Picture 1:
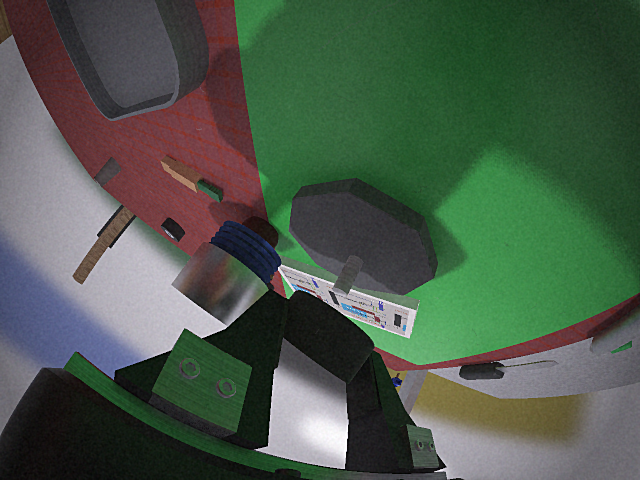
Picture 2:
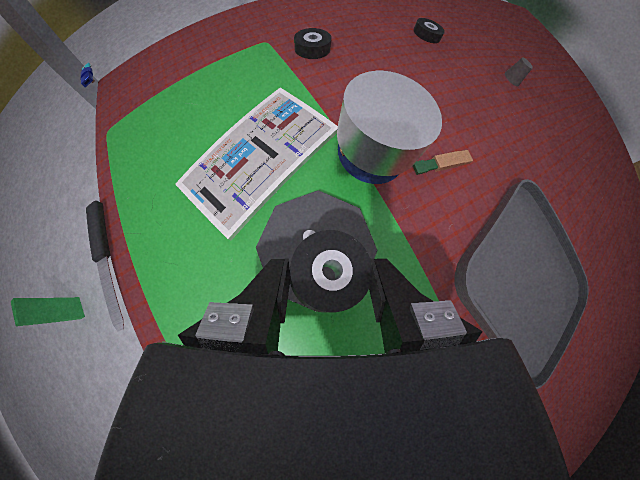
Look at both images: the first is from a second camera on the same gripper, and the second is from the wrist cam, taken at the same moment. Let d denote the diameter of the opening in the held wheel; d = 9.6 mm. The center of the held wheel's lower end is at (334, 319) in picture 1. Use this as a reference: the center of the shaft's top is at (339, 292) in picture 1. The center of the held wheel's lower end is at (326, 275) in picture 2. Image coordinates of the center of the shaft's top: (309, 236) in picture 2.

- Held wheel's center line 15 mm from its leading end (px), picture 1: (311, 350)
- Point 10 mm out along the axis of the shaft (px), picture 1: (330, 309)
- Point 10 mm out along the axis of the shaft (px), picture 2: (310, 233)
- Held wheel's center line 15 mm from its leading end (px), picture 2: (331, 270)
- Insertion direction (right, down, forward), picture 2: [-0.04, 0.14, 0.99]
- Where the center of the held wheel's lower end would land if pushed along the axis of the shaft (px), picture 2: (323, 276)
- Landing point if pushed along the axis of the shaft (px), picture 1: (355, 278)

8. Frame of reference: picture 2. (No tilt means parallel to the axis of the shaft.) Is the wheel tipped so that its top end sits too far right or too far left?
right

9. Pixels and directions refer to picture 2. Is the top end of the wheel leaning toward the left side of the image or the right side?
Right side

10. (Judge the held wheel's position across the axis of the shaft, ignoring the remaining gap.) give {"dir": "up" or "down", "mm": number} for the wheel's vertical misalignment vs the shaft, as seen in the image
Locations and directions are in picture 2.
{"dir": "down", "mm": 23.8}

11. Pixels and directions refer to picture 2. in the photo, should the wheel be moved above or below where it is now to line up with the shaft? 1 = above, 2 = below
1

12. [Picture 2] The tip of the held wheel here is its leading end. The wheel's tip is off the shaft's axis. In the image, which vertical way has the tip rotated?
Down

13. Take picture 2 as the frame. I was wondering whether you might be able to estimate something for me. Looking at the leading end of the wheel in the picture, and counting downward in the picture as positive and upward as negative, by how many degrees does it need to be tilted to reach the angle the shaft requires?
-8.2°

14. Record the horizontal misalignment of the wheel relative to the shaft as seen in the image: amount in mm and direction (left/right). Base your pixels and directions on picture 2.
8.4 mm right

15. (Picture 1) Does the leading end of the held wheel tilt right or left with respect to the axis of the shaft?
Right

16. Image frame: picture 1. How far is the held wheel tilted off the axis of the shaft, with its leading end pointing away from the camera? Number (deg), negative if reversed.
-4.6

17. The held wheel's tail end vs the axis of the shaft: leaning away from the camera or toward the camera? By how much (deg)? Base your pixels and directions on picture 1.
Away, 4.6 degrees
